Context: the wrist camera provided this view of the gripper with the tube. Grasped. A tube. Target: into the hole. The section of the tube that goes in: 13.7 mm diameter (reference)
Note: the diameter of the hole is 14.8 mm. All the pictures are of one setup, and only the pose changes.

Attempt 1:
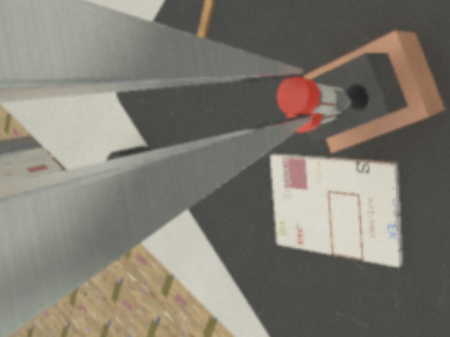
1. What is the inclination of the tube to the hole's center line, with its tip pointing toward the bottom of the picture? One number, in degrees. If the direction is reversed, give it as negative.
10
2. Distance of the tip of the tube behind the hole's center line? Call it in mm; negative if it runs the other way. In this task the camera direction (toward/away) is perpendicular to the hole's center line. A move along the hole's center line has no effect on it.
1.6
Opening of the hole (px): (356,97)

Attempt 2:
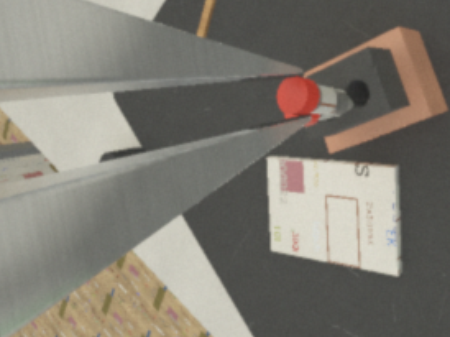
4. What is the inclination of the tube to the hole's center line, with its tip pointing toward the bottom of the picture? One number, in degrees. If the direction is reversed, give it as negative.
10
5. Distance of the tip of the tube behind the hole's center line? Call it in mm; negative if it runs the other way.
4.5
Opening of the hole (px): (357,93)

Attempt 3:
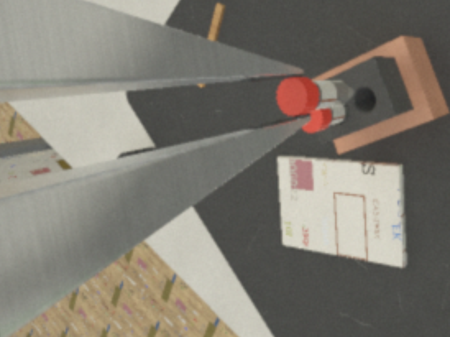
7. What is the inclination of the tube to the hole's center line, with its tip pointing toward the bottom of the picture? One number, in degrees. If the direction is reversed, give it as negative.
2
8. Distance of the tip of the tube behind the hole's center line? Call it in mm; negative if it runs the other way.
-1.1
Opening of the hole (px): (364,100)

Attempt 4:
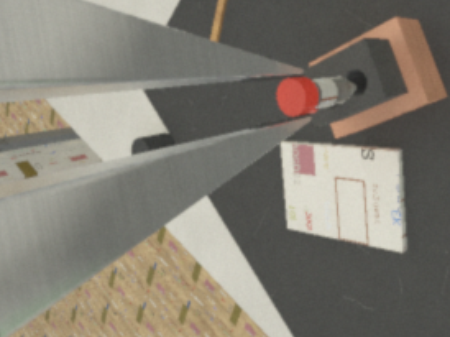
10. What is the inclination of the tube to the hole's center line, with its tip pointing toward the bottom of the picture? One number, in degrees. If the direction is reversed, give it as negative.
0
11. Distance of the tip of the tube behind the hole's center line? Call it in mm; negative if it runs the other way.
-4.9
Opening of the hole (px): (355,82)

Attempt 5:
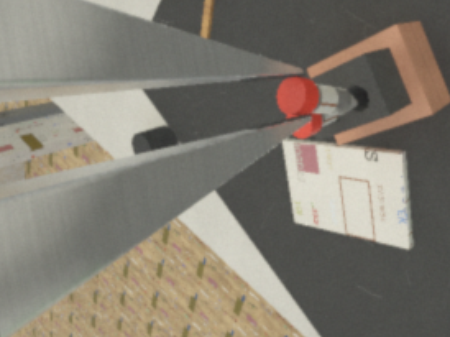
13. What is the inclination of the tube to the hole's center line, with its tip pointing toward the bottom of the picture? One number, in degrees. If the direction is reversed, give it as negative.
18
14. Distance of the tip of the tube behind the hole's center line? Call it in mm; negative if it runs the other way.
0.7
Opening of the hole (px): (357,99)
